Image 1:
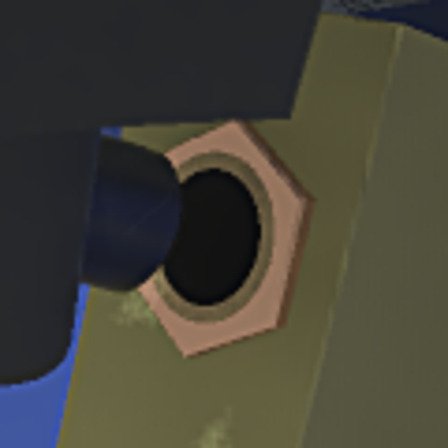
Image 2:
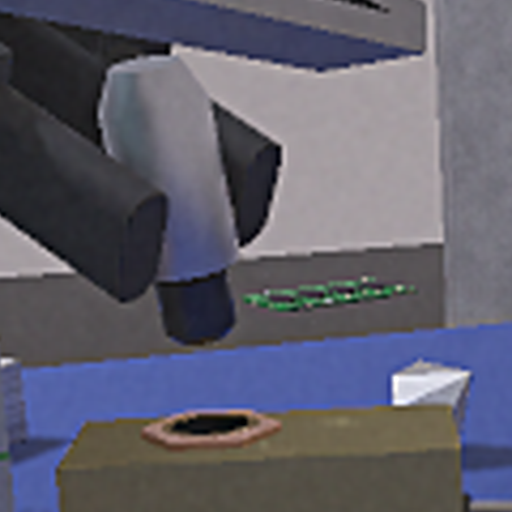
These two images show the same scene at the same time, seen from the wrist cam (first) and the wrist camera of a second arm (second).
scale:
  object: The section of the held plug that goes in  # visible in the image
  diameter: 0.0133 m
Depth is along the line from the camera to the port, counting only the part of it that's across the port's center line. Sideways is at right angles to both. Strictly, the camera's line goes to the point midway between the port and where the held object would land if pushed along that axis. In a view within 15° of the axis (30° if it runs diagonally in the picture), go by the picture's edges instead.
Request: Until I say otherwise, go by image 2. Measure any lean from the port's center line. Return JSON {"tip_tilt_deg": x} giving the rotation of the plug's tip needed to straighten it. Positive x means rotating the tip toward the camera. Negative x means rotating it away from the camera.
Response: {"tip_tilt_deg": 8}
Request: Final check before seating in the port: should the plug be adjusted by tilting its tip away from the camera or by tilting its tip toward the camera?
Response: It should be adjusted by tilting its tip 8° toward the camera.
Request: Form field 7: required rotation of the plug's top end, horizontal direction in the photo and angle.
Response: Right, 7°
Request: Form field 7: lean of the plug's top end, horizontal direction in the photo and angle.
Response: Left, 7°
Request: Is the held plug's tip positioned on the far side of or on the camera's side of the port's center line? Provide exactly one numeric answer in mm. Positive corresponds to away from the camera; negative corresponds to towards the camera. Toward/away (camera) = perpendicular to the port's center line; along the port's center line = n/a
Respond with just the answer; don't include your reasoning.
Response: 7
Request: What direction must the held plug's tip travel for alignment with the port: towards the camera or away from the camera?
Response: towards
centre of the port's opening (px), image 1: (207, 237)
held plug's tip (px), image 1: (150, 226)
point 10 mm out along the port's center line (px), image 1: (133, 225)
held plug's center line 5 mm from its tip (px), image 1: (104, 212)
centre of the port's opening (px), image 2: (210, 424)
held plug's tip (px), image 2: (203, 336)
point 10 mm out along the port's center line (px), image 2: (206, 370)
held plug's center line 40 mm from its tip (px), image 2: (157, 120)
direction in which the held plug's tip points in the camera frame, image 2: [0.12, 0.91, 0.40]
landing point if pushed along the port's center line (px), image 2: (209, 415)
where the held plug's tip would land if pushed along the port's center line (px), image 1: (263, 245)
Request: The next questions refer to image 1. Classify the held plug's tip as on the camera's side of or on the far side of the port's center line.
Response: camera's side
